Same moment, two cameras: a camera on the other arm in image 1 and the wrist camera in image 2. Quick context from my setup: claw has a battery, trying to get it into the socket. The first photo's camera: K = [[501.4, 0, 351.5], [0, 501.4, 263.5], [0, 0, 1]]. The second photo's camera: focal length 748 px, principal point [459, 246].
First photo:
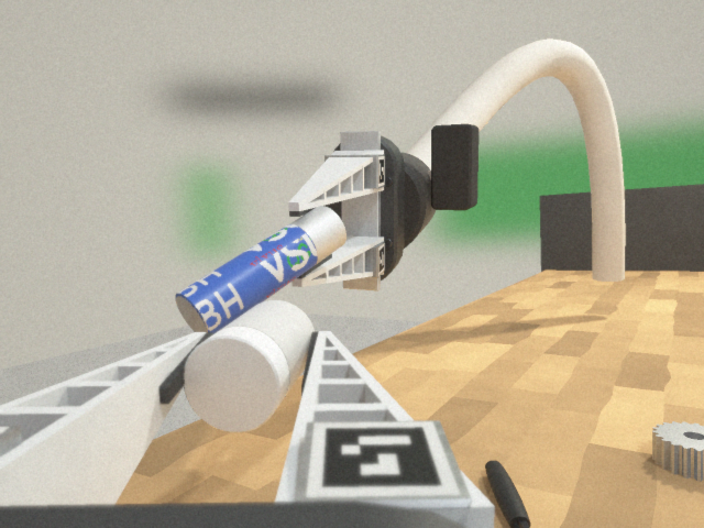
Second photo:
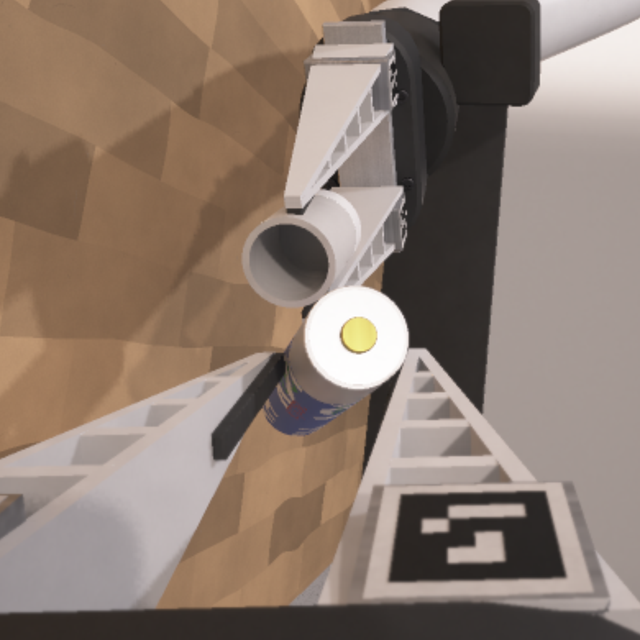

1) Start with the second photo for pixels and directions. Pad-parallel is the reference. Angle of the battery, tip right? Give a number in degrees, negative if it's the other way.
-20
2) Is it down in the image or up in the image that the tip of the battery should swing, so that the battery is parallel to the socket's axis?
Up
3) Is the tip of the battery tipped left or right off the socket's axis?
Left
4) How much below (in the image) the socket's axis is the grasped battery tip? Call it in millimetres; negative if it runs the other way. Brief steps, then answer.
Tip at [298, 398], socket at [288, 263]
Gap along the axis ≈ 9.6 mm
Pushed straight in, it lands at [308, 381]
Its miss has a component of 117.9 px down in the image
Scale that way ≈ 3.7 px/mm
Offset = 117.9 / 3.7 = 31.9 mm
So: 31.9
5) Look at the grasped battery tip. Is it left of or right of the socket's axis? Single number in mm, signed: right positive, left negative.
3.1
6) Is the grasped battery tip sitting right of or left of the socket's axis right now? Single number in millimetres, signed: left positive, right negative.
-3.1
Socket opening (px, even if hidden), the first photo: [277, 338]
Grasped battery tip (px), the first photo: [191, 317]
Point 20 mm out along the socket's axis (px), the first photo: [295, 320]
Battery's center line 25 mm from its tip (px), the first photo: [251, 278]
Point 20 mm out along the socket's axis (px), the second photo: [264, 289]
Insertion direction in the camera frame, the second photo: [0.06, -0.27, 0.96]
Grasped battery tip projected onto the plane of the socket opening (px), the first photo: [176, 326]
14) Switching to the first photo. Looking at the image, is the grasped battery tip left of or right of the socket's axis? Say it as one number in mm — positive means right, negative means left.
-31.9
